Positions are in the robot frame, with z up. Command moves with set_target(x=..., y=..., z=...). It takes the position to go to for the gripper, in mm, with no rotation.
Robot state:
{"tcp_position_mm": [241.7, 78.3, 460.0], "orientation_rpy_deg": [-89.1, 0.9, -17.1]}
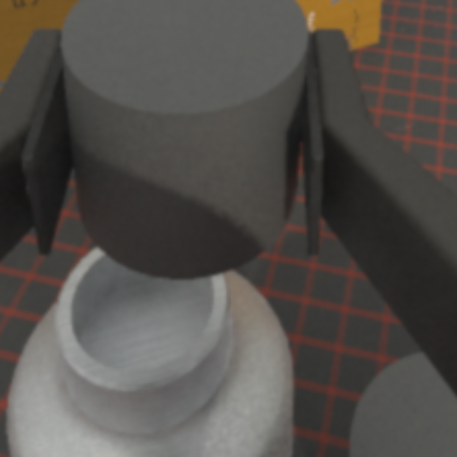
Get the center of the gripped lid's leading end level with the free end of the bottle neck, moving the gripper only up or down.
set_target(x=241.7, y=78.3, z=429.0)
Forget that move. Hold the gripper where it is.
set_target(x=241.7, y=78.3, z=460.0)
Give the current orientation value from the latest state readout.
[-89.1, 0.9, -17.1]
